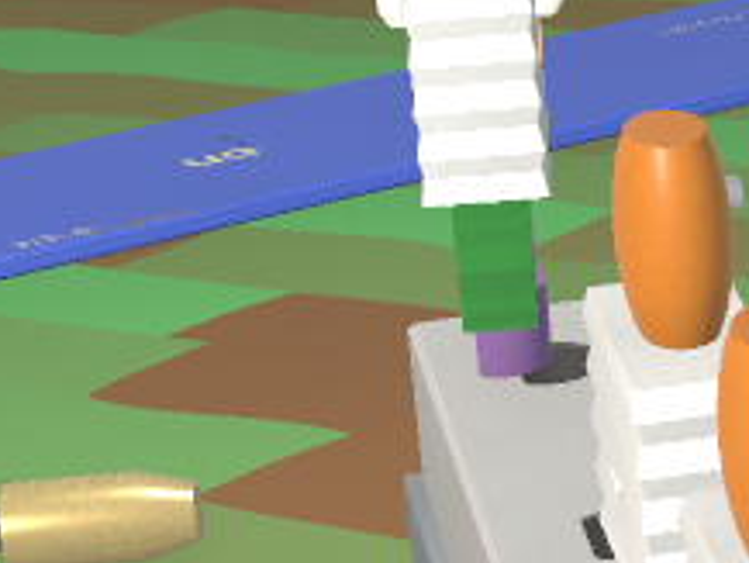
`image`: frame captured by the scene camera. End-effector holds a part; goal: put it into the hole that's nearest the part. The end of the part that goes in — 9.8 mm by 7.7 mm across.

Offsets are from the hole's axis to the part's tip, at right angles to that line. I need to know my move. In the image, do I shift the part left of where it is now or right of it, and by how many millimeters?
Right of it, 5 mm
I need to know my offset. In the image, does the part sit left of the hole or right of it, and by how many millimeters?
Left of it, 5 mm
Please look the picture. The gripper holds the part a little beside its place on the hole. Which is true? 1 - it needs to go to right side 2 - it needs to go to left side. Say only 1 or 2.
1
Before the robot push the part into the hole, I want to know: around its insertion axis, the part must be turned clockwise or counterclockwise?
Counterclockwise
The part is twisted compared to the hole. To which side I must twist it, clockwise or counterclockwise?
Counterclockwise
